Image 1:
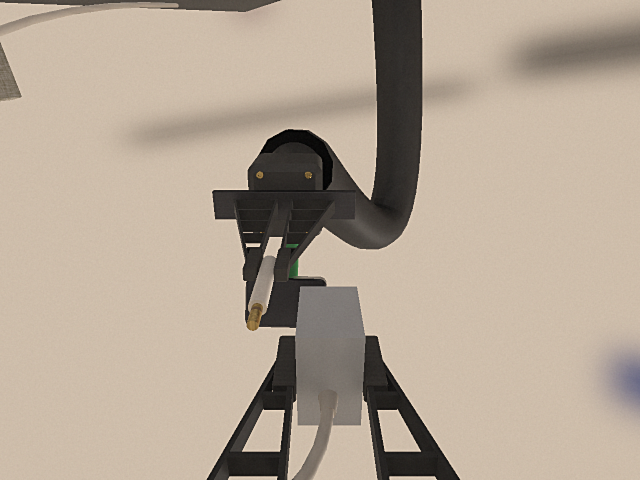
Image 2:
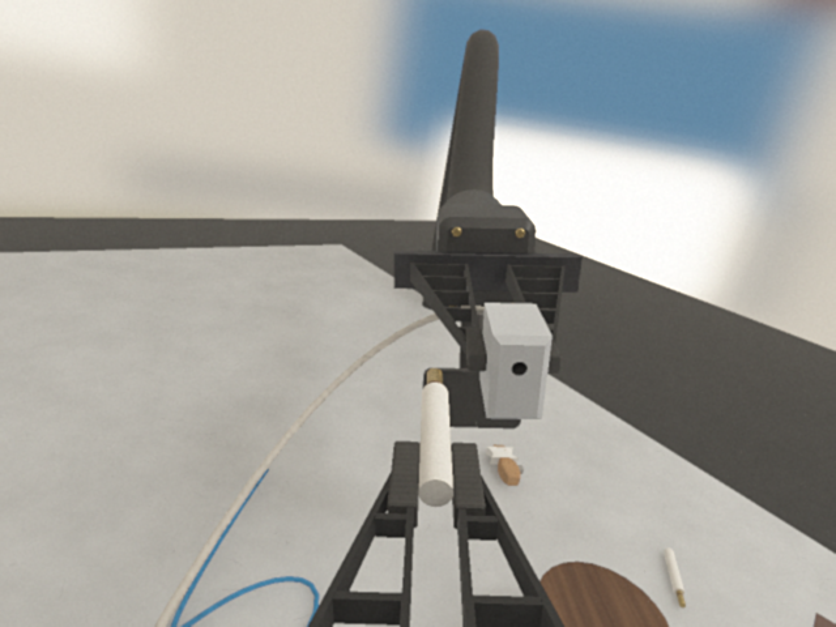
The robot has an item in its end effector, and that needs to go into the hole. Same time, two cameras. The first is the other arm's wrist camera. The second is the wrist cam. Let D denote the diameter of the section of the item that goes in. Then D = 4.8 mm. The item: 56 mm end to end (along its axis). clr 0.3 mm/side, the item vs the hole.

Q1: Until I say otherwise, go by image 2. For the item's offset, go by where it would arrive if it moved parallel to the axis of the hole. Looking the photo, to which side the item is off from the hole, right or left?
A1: Left
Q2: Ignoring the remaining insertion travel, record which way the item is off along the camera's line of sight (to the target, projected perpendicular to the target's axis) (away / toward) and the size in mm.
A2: Toward, 6 mm
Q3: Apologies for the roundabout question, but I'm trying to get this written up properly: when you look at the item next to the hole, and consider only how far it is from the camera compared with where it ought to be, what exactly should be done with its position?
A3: Move it farther from the camera
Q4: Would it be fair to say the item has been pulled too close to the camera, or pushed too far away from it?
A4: pulled
